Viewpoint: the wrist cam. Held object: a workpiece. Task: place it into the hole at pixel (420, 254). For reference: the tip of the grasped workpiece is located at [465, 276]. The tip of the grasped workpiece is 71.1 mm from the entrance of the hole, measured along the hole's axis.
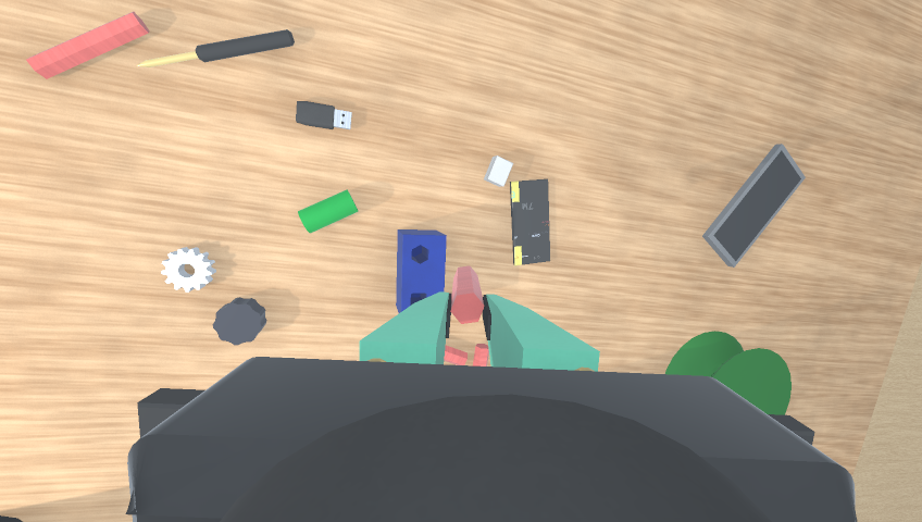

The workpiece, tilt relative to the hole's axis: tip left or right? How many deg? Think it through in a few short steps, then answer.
Tip at [465, 276]
50 mm back along its center line: [466, 298]
If it were straight, that would be at [495, 301]
The difference has a component of 27.7 px left
At about 2.21 px/mm, that's 27.7 / 2.21 = 12.5 mm
Its tail end leans asin(12.5 / 50) = 14° that way, so its tip points right
=> Right, 14°

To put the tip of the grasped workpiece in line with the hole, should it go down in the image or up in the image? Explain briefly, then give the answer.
Tip at [465, 276], hole at [420, 254]
Gap along the axis ≈ 71.1 mm
Pushed straight in, it lands at [440, 256]
Its miss has a component of 2.6 px down in the image
Scale that way ≈ 1.35 px/mm
Offset = 2.6 / 1.35 = 1.9 mm
=> Up

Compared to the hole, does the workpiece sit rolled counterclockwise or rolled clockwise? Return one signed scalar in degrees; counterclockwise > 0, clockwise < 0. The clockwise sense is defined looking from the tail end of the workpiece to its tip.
-19
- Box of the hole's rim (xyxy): [411, 245, 428, 263]
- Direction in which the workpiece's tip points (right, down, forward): [0.00, -0.15, 0.99]
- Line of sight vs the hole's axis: 12°
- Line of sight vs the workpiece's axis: 11°
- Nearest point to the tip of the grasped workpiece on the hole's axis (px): [439, 274]
